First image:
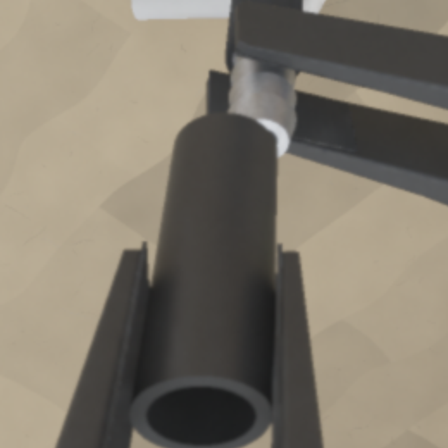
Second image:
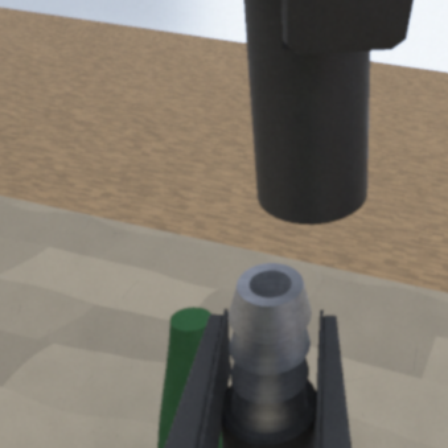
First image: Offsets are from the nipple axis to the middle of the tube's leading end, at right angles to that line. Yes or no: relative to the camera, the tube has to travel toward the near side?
No

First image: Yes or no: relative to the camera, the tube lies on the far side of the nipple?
No

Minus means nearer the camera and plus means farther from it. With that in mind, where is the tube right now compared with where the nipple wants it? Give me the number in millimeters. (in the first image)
-9 mm

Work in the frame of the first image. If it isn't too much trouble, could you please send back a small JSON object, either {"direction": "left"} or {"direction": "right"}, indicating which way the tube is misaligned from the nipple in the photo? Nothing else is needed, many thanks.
{"direction": "left"}

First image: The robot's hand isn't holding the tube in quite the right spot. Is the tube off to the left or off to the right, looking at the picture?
It's off to the left.

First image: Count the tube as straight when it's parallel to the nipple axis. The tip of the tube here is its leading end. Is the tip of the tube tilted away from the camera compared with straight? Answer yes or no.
no
